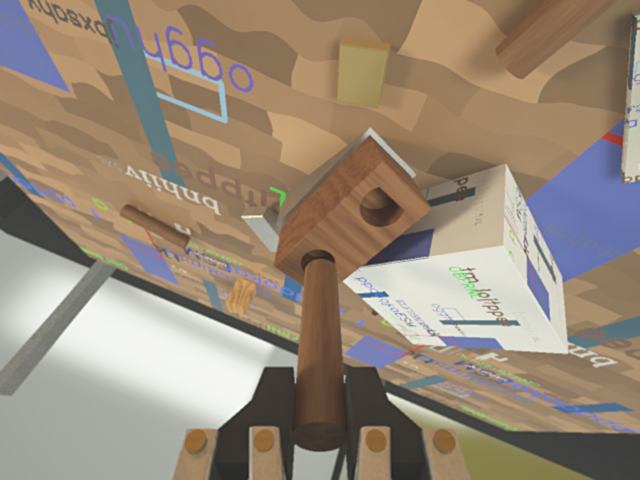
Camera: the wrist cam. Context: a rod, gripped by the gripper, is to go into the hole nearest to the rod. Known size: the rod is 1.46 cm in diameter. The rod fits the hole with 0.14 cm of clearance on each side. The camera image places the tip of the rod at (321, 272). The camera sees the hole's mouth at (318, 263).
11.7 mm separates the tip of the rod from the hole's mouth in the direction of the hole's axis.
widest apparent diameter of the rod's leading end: 32 px
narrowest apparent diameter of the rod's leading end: 26 px
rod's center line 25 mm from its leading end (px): (320, 311)
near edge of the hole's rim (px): (318, 249)
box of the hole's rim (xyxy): [300, 249, 335, 277]
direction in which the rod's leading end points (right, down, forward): [0.01, -0.51, 0.86]
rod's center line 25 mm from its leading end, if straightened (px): (321, 313)
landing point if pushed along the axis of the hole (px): (321, 257)
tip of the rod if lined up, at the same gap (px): (318, 279)
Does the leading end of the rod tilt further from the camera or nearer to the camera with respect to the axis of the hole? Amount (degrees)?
further, 2 deg
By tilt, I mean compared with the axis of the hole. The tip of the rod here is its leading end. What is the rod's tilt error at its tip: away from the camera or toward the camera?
The tip is off by 2° away from the camera.
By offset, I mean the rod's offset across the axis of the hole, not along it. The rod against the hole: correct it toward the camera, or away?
away
